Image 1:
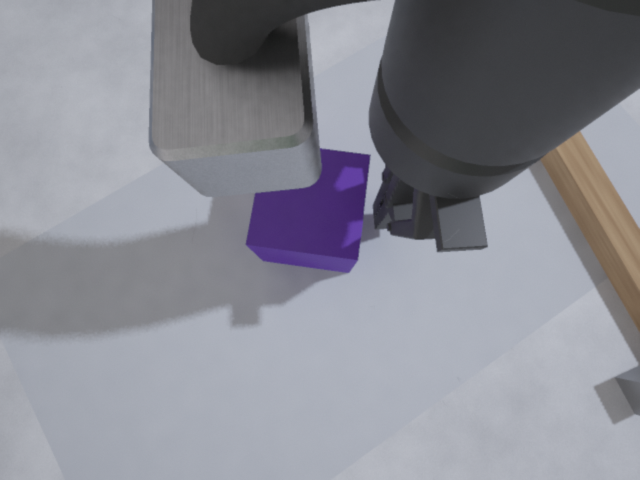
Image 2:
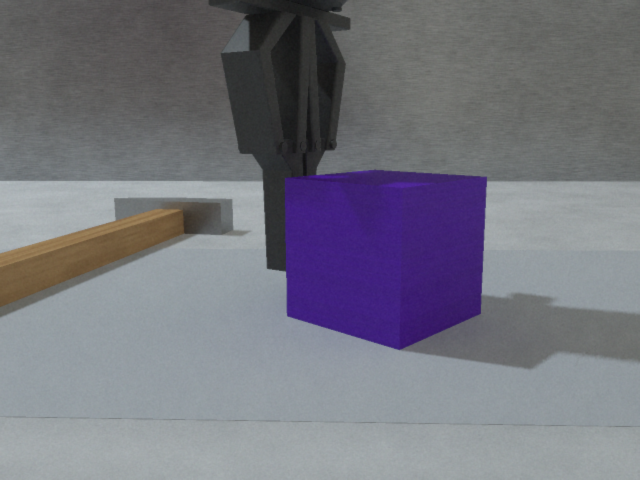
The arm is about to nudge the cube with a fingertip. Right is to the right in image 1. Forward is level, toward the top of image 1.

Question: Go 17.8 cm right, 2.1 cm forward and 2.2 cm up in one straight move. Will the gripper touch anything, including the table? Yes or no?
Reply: No
